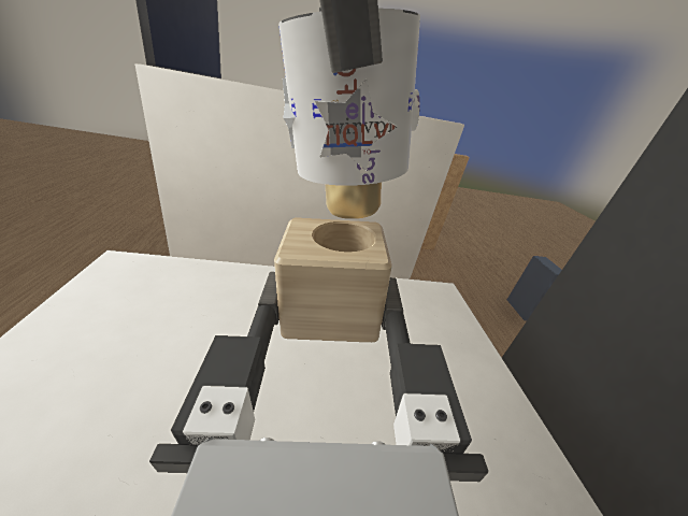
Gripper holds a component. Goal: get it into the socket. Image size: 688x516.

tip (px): (353, 208)
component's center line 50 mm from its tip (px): (351, 111)
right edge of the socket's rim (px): (375, 237)
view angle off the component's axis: 67°
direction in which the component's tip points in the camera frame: [0.04, 0.84, 0.54]
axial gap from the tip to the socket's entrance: 12.9 mm
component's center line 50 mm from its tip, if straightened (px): (361, 111)
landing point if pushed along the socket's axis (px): (352, 228)
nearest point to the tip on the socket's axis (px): (345, 214)

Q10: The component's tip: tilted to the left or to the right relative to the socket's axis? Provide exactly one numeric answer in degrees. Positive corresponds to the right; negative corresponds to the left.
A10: 6

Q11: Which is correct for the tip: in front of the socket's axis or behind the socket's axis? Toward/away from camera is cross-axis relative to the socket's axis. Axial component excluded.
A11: behind

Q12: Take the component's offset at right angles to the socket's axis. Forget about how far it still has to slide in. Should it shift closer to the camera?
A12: Yes
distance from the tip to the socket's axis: 9.8 mm
